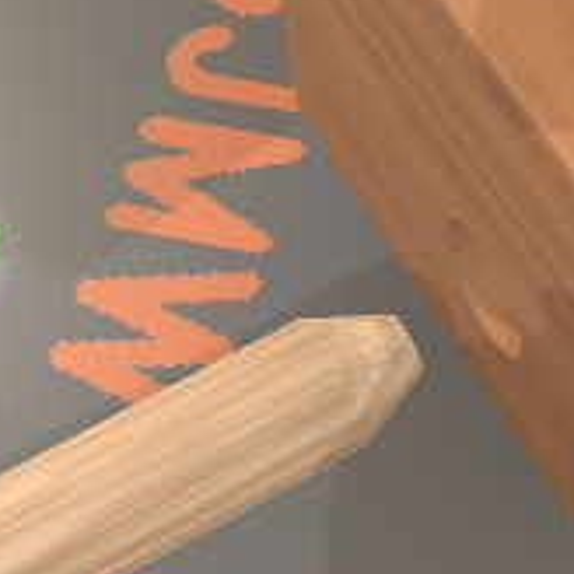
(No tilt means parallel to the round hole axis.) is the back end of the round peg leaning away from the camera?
yes

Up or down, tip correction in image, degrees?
Down 2°

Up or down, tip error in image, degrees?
Up 2°

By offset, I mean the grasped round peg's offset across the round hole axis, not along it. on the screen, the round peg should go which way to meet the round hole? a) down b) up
b
